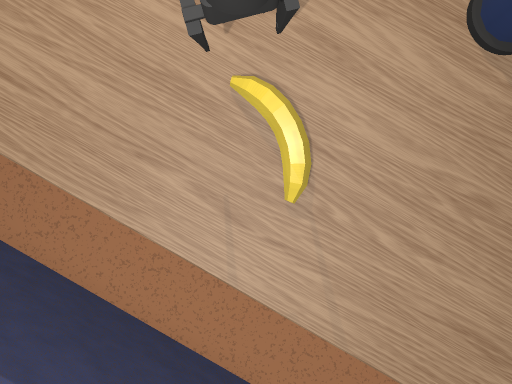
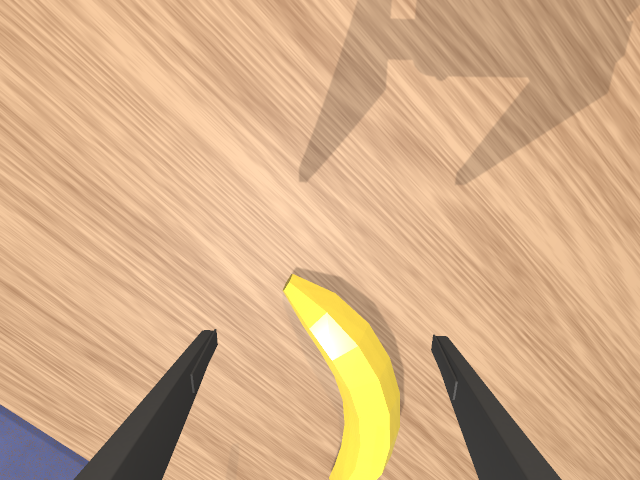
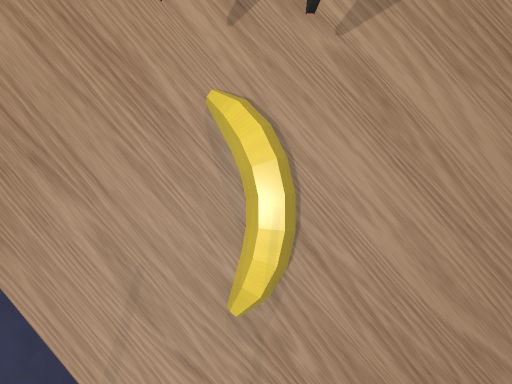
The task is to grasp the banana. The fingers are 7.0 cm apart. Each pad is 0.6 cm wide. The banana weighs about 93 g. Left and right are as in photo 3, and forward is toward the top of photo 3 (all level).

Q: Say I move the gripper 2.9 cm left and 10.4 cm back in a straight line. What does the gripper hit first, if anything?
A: Nothing
